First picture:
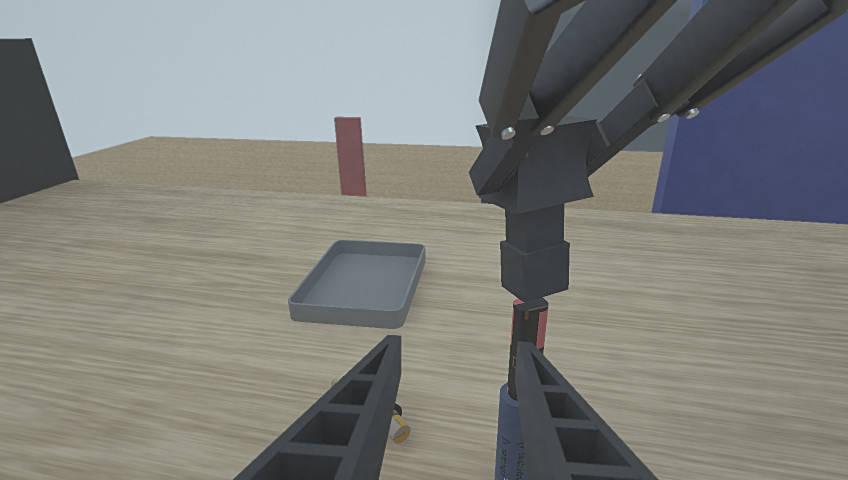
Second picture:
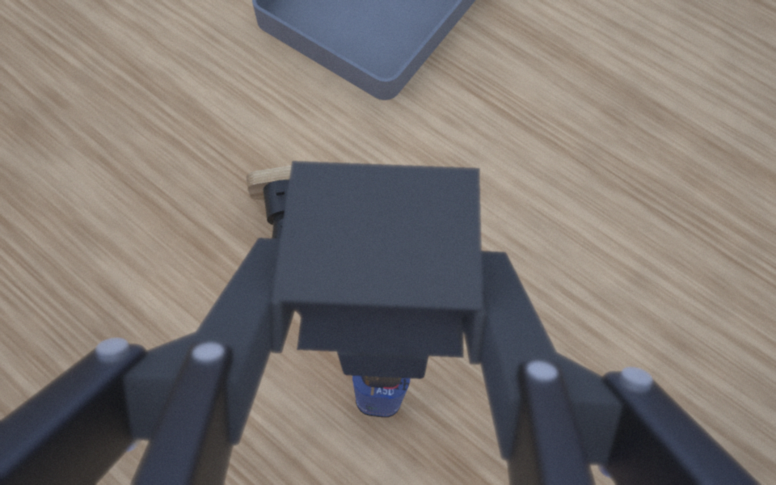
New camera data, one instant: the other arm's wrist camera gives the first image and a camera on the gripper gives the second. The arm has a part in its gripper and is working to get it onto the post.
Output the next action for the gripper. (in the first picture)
Tilt the part's upper end 5 degrees right and 2 degrees closer to the camera, pivoting on its leading end. Twist it 3 degrees clockwise, as seen from its upper end. Move the part 1.0 mm left and 1.5 mm farther from the camera. Then push it straight on.
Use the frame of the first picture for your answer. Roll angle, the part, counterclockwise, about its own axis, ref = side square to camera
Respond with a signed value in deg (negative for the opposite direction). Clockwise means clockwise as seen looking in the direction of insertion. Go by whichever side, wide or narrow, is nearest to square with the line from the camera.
35
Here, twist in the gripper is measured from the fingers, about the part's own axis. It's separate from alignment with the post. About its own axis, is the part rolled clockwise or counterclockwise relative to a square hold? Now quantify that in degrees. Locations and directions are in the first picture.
0 degrees
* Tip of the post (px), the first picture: (530, 303)
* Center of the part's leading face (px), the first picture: (534, 287)
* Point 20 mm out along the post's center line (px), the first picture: (533, 268)
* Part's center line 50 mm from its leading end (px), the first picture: (534, 191)
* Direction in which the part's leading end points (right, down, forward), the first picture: [0.09, 0.93, 0.35]
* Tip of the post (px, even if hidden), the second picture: (385, 345)
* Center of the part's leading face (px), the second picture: (385, 344)
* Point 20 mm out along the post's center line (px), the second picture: (386, 332)
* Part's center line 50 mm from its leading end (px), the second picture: (383, 287)
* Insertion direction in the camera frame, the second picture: [-0.03, 0.37, 0.93]
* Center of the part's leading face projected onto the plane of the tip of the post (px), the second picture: (384, 351)
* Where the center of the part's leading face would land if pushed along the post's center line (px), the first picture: (532, 304)
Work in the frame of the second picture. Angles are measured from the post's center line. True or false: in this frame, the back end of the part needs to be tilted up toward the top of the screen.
False
